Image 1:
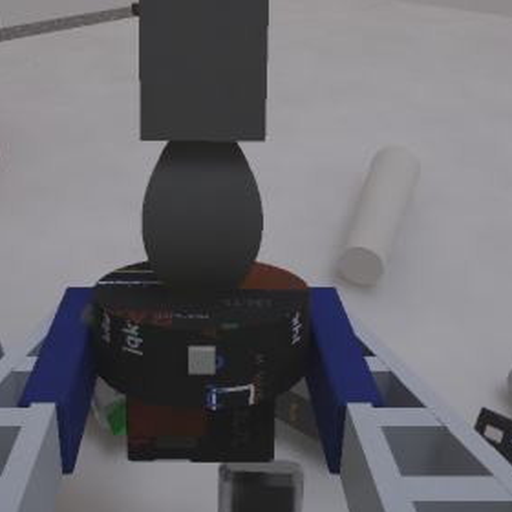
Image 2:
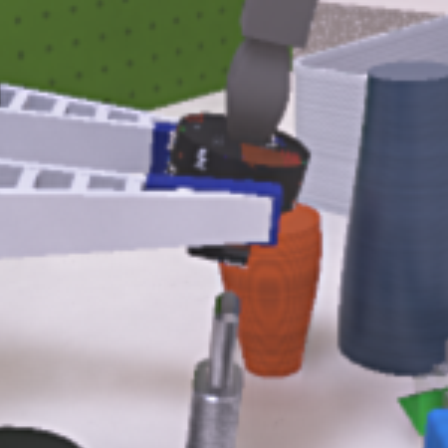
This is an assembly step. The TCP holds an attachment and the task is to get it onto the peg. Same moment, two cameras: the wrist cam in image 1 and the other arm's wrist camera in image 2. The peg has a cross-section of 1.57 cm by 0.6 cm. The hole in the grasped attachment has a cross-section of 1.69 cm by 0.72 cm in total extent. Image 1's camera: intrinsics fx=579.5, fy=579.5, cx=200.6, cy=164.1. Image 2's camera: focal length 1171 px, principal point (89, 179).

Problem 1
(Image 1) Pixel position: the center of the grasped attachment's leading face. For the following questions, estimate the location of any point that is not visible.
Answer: (200, 436)
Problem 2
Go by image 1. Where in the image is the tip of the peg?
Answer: (261, 465)
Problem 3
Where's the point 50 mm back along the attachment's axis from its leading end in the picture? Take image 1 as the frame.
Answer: (202, 146)
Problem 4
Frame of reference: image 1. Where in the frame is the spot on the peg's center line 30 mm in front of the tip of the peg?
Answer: (267, 321)
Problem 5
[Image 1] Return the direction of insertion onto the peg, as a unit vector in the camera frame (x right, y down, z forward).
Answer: [0.00, 0.95, 0.30]
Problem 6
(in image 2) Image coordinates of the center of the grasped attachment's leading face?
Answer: (215, 242)
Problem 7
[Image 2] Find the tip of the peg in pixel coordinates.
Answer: (227, 302)
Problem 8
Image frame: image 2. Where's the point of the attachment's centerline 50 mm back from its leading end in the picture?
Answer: (269, 41)
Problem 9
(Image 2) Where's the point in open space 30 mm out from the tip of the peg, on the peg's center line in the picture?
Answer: (242, 179)
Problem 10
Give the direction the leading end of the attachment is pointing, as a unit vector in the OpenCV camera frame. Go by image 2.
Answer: [-0.20, 0.92, 0.33]
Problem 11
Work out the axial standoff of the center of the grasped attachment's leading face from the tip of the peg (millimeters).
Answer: 9.9 mm
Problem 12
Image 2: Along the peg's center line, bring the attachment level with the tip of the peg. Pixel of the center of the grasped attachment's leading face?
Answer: (211, 281)
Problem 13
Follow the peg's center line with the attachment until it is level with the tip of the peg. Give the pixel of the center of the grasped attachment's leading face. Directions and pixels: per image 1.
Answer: (200, 482)
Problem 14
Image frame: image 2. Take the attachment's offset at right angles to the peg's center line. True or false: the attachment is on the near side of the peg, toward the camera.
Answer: False
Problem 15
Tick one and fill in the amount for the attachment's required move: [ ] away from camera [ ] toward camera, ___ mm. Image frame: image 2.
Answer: Toward camera, 10.9 mm
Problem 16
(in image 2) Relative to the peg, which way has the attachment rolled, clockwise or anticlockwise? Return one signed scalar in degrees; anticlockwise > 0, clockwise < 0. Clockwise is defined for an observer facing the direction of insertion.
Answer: 3.6
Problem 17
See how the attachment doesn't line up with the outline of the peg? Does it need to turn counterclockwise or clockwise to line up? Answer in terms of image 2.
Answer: clockwise
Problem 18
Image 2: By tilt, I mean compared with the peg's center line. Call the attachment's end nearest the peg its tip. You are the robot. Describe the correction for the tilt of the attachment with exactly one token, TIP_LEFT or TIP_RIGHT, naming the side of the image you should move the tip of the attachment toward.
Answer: TIP_RIGHT
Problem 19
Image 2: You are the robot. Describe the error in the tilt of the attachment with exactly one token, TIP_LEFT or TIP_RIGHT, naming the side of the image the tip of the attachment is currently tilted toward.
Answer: TIP_LEFT
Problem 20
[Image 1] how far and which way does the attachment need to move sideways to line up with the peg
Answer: 10.8 mm right
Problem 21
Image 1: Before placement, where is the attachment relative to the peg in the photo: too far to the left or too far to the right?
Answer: It's too far to the left.
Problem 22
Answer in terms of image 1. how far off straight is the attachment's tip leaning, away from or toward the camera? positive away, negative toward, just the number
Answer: -7.7°
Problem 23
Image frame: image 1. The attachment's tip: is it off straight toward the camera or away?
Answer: Toward, by 7.7°.
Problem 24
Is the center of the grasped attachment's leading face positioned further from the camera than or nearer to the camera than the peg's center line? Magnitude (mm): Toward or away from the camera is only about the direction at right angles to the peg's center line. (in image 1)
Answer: Nearer, 4.4 mm
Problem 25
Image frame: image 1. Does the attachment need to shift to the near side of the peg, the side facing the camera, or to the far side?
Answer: far
